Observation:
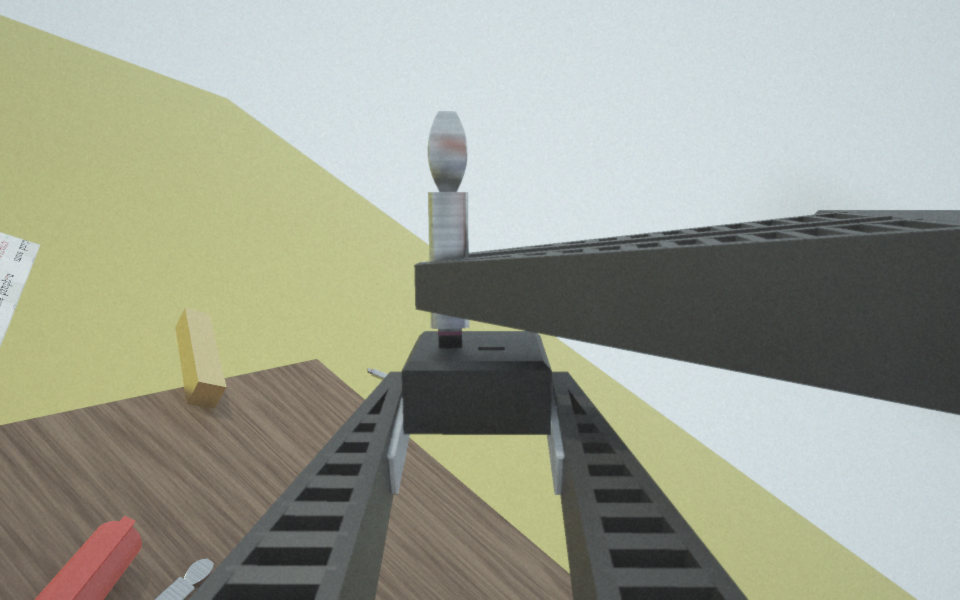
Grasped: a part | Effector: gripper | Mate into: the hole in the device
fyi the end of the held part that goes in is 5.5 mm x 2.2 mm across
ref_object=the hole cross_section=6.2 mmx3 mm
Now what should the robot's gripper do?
Turn the part 6 deg clockwise, as seen from its rear end. Shift the part 9 mm right and 1 mm toward the camera. Then push it straight in.
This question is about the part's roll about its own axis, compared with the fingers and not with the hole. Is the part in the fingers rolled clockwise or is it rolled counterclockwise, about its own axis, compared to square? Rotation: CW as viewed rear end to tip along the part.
Counterclockwise
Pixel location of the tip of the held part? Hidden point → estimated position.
(450, 347)
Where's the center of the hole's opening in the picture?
(491, 348)
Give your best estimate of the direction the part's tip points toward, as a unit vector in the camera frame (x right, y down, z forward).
[0.01, 0.98, 0.18]
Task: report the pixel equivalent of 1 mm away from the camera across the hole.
1.1
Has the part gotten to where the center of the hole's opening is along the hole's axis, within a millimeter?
Yes
